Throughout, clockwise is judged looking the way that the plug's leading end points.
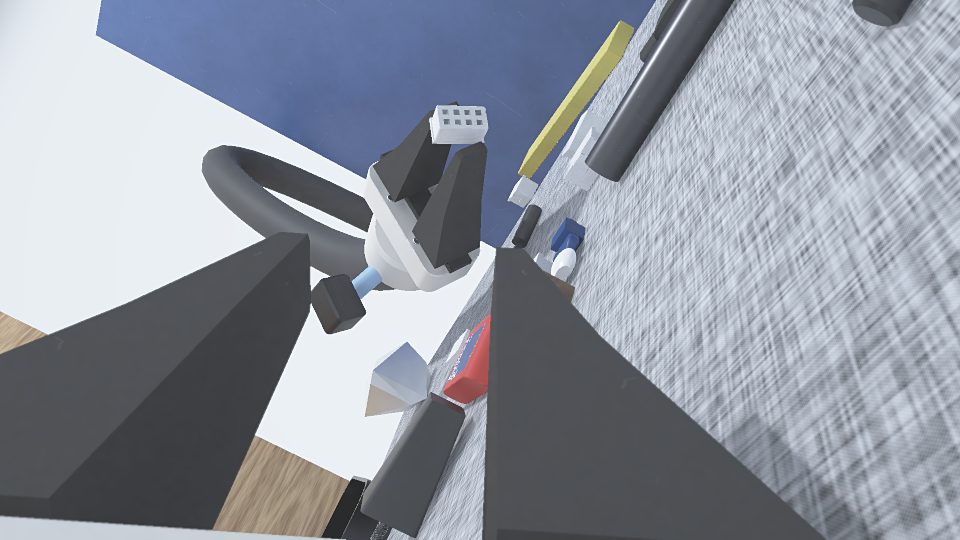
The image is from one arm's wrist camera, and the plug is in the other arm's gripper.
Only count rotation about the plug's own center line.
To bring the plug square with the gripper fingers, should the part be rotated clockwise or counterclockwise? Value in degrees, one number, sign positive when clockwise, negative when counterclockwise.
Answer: +24
